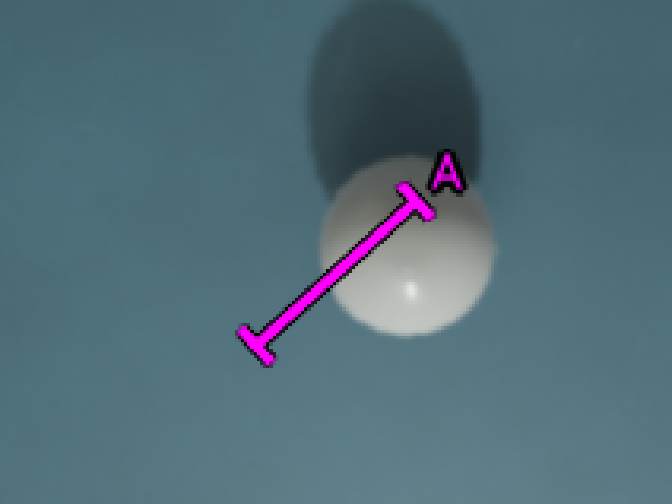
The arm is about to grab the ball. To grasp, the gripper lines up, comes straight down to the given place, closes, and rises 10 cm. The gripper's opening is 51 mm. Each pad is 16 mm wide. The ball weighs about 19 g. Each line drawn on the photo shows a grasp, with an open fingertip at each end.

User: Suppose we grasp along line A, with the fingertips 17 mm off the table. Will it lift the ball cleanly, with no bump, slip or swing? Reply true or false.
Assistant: false
